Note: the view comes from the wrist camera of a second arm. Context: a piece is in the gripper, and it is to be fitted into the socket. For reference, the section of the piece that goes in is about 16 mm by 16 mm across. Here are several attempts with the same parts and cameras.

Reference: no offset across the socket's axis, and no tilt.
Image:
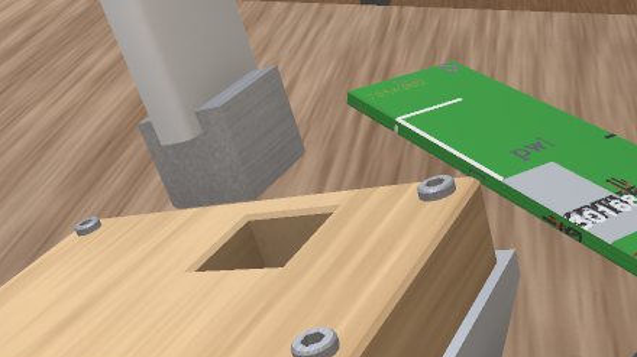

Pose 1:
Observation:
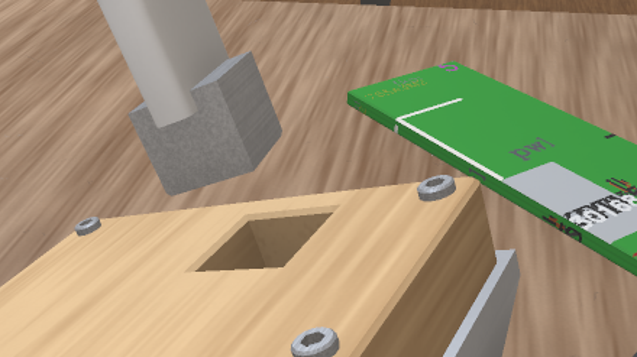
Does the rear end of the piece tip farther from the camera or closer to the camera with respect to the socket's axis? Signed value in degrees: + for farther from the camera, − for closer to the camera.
2
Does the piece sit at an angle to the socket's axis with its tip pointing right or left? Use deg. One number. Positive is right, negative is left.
3
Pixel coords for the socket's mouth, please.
[262, 238]
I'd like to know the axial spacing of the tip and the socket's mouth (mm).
12

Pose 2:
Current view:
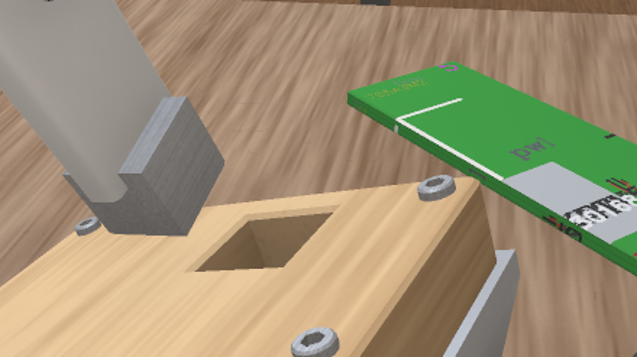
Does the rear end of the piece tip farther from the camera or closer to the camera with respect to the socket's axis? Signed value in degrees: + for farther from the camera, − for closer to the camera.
-20
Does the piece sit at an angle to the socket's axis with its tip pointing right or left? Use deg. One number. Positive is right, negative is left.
9
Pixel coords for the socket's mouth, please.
[262, 238]
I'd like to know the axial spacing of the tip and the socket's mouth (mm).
10

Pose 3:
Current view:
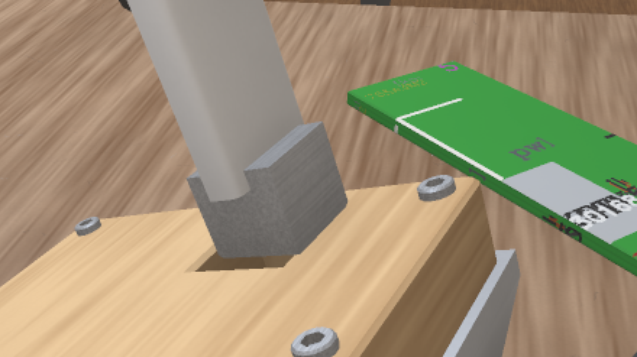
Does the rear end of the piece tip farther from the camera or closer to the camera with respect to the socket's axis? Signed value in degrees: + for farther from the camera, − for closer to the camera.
0
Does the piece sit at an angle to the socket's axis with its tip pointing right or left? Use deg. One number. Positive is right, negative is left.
0
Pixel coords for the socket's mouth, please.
[262, 238]
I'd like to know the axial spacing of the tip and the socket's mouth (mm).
0
